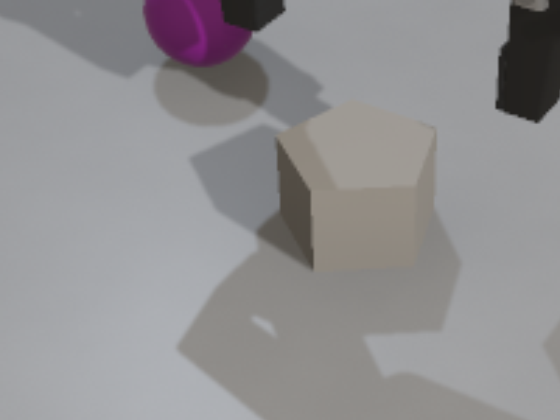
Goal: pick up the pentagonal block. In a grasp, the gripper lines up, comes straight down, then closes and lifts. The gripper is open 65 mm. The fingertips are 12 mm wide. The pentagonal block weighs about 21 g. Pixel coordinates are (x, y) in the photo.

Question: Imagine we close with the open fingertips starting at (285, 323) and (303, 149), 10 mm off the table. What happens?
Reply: A finger catches its edge, and pushes it aside.
